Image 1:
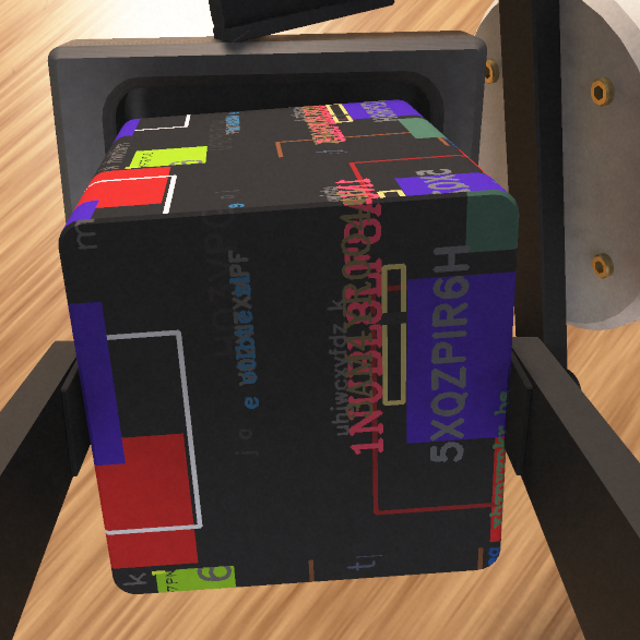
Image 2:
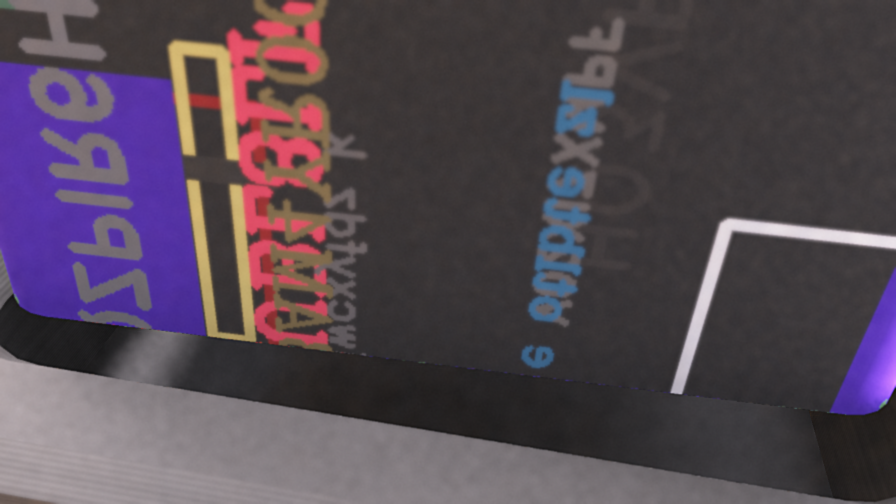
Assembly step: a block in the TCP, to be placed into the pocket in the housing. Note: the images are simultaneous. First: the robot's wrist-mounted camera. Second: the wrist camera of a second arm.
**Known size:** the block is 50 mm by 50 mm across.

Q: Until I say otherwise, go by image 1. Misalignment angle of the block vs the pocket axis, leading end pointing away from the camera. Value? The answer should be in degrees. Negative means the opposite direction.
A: -1

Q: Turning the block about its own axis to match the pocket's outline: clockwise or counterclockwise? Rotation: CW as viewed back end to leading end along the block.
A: clockwise

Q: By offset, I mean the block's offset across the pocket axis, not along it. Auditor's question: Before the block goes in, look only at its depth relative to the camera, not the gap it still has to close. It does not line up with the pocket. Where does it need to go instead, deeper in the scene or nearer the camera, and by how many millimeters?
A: Nearer the camera, 1.2 mm

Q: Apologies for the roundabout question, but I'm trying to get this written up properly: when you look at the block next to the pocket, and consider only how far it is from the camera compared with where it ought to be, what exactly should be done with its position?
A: Move it closer to the camera

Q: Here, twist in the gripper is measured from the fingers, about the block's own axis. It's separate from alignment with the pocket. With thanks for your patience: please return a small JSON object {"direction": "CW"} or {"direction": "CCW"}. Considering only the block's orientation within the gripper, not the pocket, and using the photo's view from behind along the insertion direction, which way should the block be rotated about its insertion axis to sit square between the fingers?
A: {"direction": "CW"}

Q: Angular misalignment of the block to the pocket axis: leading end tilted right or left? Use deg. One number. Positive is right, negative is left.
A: -2

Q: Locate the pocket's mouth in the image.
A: (274, 242)

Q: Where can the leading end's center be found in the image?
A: (274, 251)

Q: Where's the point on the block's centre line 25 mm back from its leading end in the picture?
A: (281, 299)

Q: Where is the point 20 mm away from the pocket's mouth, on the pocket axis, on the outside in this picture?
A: (275, 277)

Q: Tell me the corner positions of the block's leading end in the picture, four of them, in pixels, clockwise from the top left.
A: (118, 119), (413, 98), (412, 367), (152, 385)

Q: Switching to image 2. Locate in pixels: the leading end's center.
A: (474, 150)

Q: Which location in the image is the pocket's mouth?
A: (488, 167)

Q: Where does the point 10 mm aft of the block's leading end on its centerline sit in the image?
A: (485, 27)

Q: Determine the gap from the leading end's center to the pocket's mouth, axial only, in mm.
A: 1.3

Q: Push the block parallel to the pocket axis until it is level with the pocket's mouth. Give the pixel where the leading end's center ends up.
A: (473, 165)

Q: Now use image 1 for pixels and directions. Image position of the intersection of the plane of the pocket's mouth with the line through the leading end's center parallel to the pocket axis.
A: (274, 249)

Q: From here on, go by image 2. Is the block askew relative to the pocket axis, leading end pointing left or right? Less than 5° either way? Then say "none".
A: none

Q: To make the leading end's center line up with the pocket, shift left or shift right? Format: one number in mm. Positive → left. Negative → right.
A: -1.2

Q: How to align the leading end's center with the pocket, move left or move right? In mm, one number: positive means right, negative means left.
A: 1.2

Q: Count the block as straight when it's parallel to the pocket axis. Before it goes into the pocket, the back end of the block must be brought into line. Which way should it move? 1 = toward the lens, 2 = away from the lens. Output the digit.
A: 2
